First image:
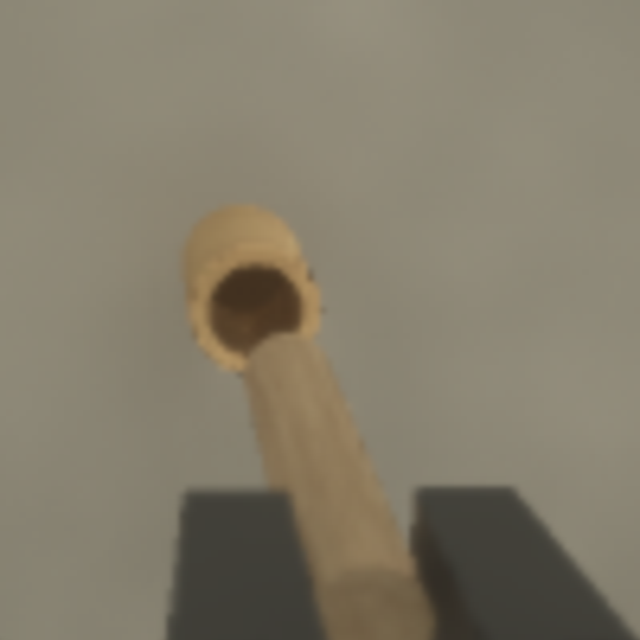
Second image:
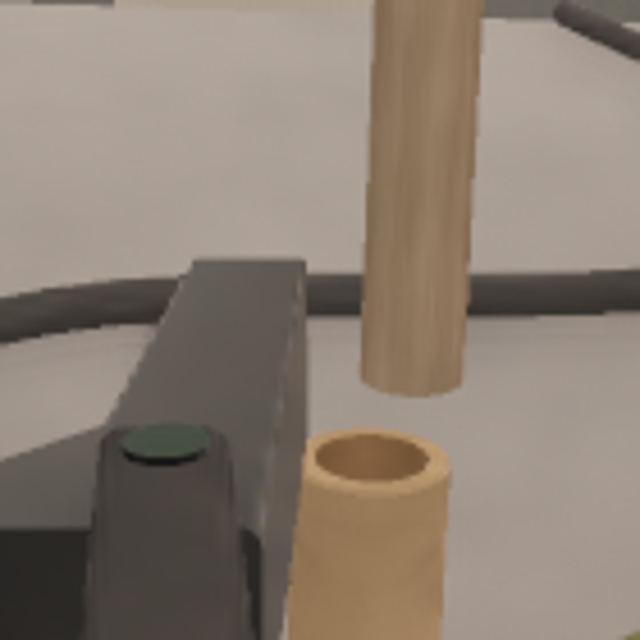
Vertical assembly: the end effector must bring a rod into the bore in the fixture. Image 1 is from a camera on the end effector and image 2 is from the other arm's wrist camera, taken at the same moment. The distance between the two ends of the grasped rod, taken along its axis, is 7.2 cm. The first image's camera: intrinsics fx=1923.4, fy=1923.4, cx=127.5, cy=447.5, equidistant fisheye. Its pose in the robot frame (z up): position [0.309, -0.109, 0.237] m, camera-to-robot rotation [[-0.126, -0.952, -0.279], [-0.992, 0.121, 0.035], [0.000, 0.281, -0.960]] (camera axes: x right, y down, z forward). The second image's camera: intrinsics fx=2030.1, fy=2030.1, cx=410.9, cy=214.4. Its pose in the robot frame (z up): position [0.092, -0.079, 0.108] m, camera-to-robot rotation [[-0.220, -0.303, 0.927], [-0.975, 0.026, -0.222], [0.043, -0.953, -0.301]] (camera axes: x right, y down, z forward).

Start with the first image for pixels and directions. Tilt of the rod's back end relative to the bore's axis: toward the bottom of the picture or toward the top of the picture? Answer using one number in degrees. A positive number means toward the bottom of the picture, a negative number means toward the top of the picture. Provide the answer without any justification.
0.0

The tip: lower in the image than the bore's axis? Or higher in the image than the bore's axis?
lower

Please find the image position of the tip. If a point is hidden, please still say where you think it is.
[287, 376]

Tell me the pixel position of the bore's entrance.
[255, 311]

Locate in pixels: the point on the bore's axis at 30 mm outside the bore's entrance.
[275, 377]

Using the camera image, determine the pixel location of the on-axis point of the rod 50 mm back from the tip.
[336, 527]

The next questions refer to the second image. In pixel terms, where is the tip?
[411, 376]

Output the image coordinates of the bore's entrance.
[371, 457]

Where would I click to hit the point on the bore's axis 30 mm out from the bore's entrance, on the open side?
[384, 150]

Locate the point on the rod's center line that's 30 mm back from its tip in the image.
[426, 52]

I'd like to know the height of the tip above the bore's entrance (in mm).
10 mm

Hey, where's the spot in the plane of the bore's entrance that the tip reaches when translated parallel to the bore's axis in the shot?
[406, 479]

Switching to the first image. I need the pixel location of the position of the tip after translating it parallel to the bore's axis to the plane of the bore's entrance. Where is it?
[280, 354]

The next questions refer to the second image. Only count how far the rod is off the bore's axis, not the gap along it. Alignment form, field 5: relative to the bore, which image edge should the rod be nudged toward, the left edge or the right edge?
Left edge

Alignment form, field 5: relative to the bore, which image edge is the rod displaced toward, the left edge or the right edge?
Right edge

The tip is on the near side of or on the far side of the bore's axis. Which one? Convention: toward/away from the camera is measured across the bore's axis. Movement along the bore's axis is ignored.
near side

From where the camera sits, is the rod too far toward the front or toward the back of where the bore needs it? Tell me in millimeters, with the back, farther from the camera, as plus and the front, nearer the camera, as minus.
-5 mm
